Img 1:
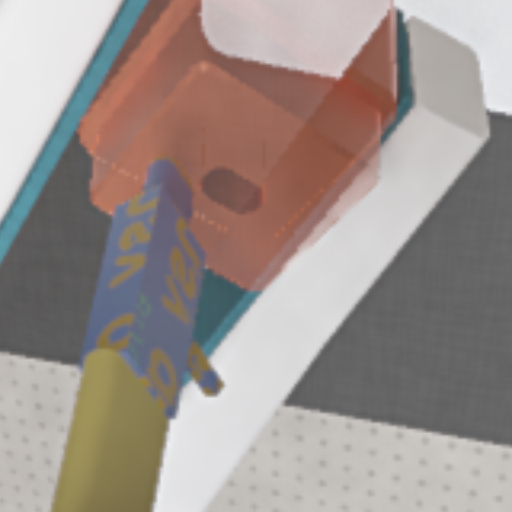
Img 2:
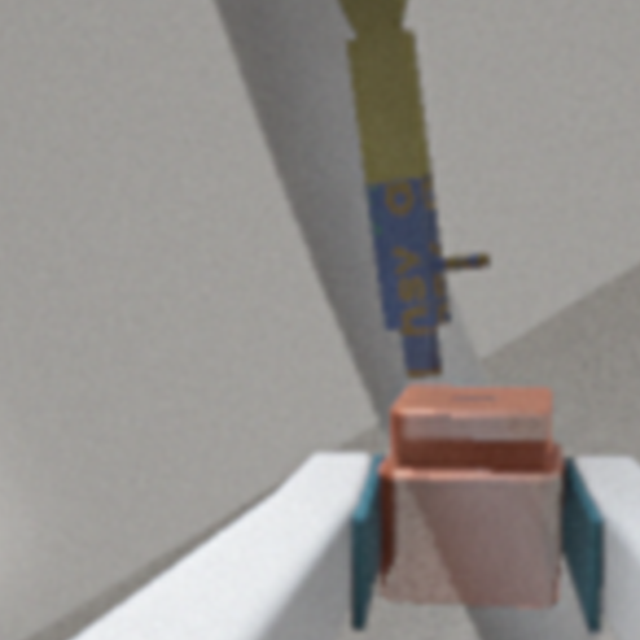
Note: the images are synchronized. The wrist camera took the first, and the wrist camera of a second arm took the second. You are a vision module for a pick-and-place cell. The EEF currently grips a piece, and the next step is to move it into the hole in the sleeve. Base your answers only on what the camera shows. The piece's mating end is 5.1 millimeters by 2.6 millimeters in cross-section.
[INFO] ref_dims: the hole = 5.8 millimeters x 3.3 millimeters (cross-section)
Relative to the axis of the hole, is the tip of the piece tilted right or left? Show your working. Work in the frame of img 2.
Tip at (424, 376)
30 mm back along its center line: (391, 128)
If it were straight, that would be at (424, 125)
The difference has a component of 32.7 px left
At about 8.47 px/mm, that's 32.7 / 8.47 = 3.9 mm
Its back end leans asin(3.9 / 30) = 7° that way, so its tip points right
=> right
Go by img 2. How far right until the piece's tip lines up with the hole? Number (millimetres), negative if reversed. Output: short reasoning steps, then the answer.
Tip at (424, 376), hole at (474, 398)
Gap along the axis ≈ 2.6 mm
Pushed straight in, it lands at (424, 397)
Its miss has a component of 49.8 px left
Scale that way ≈ 8.1 px/mm
Offset = 49.8 / 8.1 = 6.1 mm
=> 6.1
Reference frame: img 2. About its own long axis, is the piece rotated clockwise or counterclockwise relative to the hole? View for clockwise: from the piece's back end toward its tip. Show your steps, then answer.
Across its tip, its midline runs from (409, 377) to (440, 375)
Matched to the hole, that would run from (407, 378) to (442, 374)
So it's rolled about 23° clockwise
=> clockwise
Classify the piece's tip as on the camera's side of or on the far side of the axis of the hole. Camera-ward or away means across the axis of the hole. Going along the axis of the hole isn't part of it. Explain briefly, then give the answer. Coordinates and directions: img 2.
Img 2: tip at (424, 376), hole at (474, 398)
Img 1: tip at (172, 178), hole at (232, 191)
Let g be the gap along the axis, d the offset away from img 2's camera, and s the offset to the right in img 2
s ≈ -6.1 mm
In img 2 it looks 2.7 mm out along the axis: 0.98 g + 0.19 d = 2.7
In img 1 it looks -1.1 mm out along the axis: 0.68 g - 0.63 d + 0.38 s = -1.1
Solving: g = 2.6 mm, d = 0.9 mm
=> far side
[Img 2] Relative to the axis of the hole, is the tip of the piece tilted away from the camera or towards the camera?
towards
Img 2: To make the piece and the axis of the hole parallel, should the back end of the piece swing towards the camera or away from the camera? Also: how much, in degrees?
towards, 2 degrees
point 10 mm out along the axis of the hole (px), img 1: (229, 284)
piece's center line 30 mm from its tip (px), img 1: (114, 458)
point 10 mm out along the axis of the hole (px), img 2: (475, 317)
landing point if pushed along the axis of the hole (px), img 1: (173, 154)
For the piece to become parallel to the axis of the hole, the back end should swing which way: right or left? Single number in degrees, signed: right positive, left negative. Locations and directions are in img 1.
5
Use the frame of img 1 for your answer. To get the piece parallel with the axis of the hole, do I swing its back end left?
no
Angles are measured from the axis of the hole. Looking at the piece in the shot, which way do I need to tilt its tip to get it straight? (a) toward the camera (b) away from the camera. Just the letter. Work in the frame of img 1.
a
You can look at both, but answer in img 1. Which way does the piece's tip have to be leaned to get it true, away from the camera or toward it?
Toward
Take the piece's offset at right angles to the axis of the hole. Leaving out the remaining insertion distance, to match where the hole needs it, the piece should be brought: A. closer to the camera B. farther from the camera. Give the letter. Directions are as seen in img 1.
B
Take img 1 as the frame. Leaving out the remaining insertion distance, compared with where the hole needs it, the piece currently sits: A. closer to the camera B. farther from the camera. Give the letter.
A
